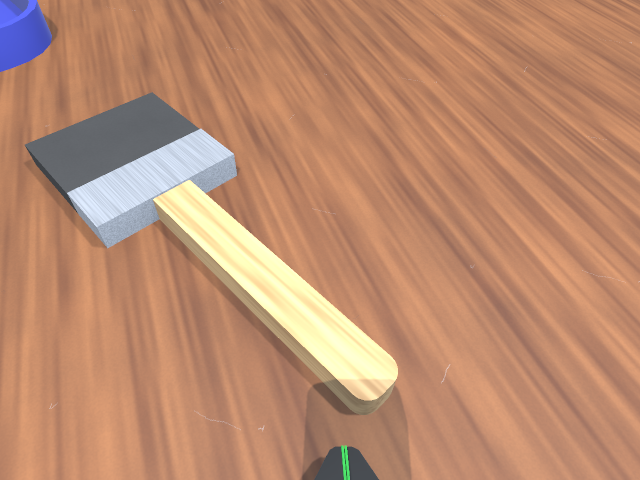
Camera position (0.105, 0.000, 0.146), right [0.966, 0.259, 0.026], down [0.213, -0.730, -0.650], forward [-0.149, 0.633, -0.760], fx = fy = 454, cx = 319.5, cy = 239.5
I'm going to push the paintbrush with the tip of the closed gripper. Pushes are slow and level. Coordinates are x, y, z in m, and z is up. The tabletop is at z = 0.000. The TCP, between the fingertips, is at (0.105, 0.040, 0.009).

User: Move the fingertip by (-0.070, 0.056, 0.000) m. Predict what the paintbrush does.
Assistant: It slides along with almost no turn.

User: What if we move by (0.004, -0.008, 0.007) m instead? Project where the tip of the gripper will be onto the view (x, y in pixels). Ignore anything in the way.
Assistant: (353, 479)

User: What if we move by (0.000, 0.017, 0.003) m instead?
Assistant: (356, 392)

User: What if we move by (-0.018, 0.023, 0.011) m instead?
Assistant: (306, 346)

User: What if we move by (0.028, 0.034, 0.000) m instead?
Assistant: (452, 369)
